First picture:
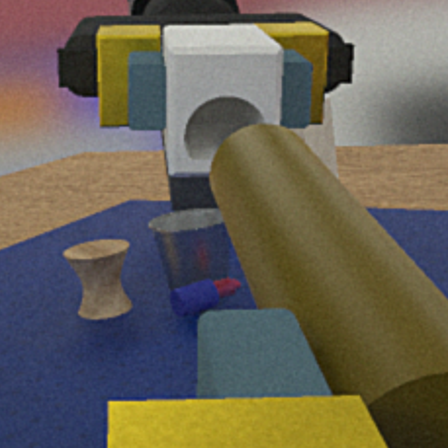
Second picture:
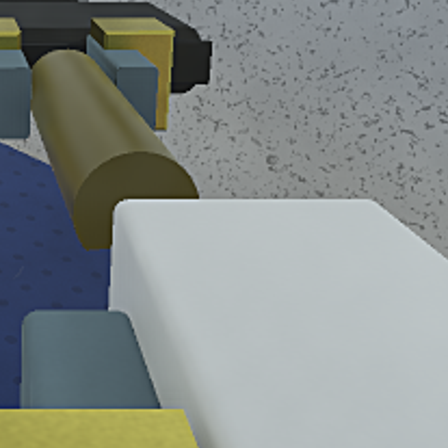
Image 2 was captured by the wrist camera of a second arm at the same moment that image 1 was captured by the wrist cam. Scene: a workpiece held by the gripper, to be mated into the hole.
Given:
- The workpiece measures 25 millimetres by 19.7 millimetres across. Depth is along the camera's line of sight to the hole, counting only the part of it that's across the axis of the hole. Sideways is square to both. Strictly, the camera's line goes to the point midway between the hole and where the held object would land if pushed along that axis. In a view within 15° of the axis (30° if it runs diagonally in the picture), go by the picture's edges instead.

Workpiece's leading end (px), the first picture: (261, 173)
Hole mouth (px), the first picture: (225, 136)
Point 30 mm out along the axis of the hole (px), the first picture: (238, 167)
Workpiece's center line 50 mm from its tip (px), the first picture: (317, 264)
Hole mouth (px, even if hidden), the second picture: (221, 377)
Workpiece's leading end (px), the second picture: (136, 212)
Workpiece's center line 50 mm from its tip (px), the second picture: (92, 136)
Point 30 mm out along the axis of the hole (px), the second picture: (172, 278)
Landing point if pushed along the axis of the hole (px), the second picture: (203, 348)
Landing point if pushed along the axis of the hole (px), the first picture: (235, 122)
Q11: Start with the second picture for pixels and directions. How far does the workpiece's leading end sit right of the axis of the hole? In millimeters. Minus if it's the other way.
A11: 0
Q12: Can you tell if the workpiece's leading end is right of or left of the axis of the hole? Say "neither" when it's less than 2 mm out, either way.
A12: neither
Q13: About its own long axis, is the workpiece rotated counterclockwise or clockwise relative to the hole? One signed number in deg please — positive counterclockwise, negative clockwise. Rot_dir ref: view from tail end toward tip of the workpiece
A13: -5.3
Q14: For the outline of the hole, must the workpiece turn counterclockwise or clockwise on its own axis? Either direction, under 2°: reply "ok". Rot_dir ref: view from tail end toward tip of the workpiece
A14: Counterclockwise
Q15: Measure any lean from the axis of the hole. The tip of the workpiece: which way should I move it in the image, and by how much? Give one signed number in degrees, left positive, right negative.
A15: 1.7°
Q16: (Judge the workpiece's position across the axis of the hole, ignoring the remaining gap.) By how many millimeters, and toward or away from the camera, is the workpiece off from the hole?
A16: 5 mm toward the camera.
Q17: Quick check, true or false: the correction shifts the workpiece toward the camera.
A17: False
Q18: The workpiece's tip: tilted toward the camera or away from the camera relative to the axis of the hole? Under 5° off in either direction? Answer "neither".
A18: neither
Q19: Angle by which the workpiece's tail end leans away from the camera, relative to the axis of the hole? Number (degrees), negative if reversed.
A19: -0.9
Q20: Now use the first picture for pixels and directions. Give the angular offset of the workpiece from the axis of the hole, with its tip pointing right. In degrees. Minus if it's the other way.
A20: -1.8
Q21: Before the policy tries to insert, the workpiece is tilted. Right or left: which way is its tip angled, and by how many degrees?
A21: Left, 1.8 degrees
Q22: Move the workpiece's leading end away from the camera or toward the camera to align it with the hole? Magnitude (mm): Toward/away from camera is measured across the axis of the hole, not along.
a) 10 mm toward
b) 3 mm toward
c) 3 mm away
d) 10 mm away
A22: c
